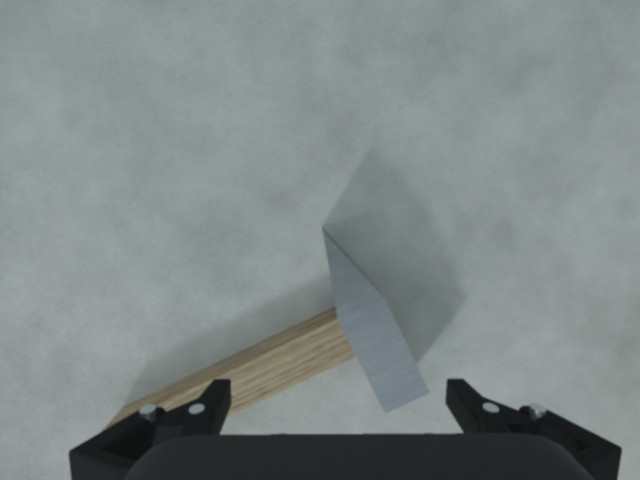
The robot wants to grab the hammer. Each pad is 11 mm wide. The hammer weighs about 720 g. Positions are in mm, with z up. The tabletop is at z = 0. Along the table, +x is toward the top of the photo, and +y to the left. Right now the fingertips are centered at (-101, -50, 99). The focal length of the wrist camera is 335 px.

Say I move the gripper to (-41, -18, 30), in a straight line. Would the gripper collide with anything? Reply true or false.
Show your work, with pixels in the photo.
Path of the gripper's tip: (339, 391) to (273, 218)
Height above the table: 99 mm to 30 mm
Nothing is in the way.
Answer: false
